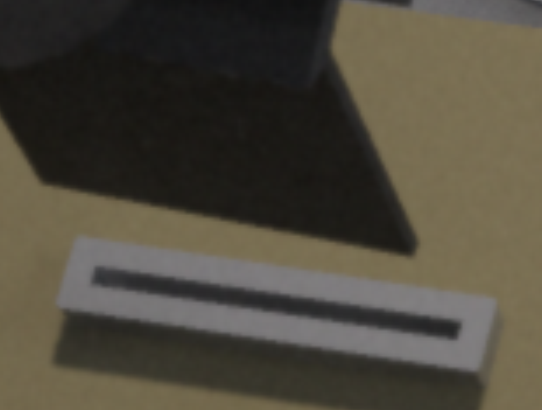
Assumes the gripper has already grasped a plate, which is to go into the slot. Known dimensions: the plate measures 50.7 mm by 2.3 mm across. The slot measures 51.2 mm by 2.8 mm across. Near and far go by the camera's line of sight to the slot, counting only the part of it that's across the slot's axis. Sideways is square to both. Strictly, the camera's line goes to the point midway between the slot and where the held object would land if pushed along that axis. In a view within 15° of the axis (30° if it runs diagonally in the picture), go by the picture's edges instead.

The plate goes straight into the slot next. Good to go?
Not yet. Roll the plate 3° counterclockwise, as seen from its tail end. Then push it straight in.
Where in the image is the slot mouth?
(274, 302)
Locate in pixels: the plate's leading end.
(228, 213)
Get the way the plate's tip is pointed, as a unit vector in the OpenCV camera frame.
[0.14, 0.47, 0.87]
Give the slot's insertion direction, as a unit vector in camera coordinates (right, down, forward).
[0.14, 0.47, 0.87]
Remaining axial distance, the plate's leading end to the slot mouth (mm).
27.9 mm
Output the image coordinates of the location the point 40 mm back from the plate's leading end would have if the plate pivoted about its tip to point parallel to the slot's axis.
(153, 70)
